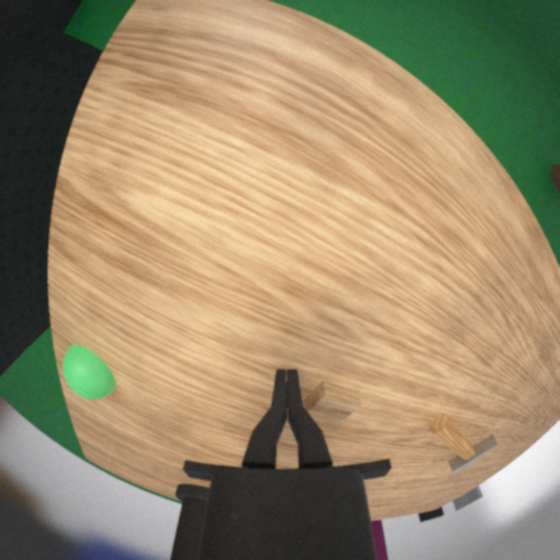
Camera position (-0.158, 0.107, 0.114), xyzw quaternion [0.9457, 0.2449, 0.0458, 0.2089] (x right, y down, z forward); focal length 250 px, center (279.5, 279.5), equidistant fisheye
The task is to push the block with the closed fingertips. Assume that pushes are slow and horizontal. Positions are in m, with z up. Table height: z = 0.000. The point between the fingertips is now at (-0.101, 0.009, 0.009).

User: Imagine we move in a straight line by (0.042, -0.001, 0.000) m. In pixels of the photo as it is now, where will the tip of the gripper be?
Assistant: (340, 397)

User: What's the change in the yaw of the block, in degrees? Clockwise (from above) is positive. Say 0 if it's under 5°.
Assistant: 40

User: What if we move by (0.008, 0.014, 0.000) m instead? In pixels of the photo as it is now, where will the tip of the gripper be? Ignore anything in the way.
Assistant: (310, 368)

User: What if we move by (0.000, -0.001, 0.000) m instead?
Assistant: (285, 379)

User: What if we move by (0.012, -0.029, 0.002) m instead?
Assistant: (280, 410)

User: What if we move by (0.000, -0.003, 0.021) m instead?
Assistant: (284, 408)

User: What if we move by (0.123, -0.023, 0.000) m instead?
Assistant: (395, 431)
